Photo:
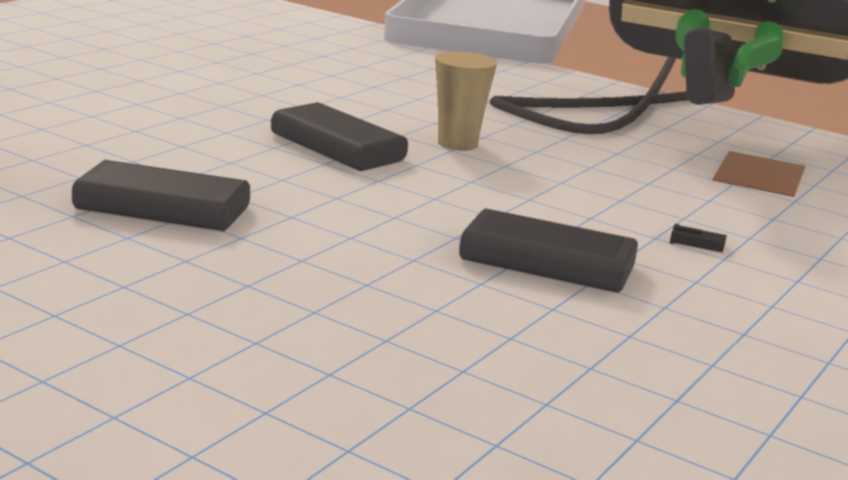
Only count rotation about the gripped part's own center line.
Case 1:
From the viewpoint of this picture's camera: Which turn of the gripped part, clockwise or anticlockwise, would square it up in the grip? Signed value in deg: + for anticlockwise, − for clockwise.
-14.8
